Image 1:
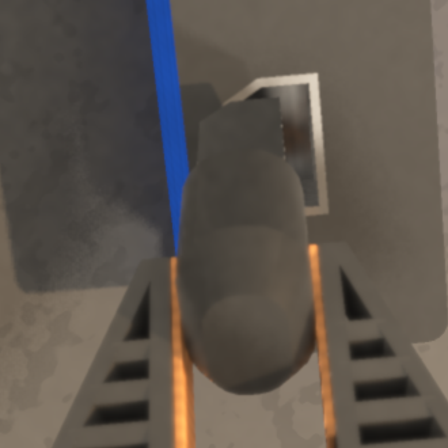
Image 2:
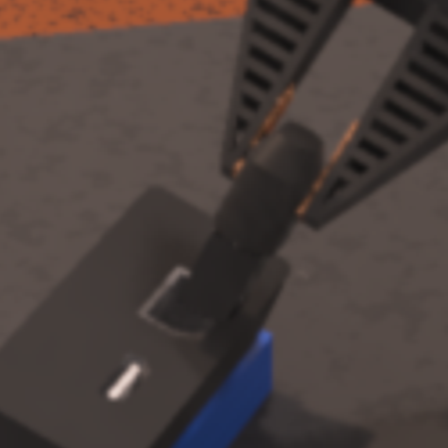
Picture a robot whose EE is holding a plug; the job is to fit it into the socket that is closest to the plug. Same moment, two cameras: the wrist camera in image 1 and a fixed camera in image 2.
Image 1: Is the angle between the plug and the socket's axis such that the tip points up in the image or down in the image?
Up
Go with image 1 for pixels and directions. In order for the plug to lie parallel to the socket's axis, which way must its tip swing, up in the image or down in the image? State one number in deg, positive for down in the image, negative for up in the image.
16.2
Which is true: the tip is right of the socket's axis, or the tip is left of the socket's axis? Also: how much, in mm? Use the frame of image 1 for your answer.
Left, 3.9 mm
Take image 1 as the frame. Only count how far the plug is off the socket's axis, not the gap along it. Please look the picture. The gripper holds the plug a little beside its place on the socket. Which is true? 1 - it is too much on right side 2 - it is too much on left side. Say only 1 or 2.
2
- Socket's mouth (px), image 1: [274, 148]
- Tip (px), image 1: [244, 157]
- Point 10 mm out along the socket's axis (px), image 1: [275, 165]
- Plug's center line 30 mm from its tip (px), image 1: [247, 293]
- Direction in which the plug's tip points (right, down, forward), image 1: [-0.05, -0.49, 0.87]
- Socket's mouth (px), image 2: [186, 306]
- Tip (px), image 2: [210, 302]
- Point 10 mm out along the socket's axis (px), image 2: [204, 269]
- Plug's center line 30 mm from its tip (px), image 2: [280, 174]
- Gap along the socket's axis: 3.8 mm
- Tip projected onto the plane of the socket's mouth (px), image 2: [203, 316]
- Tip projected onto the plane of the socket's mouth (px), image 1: [245, 151]
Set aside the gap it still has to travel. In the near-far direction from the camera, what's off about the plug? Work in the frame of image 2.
It's too near the camera.
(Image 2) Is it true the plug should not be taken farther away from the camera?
No
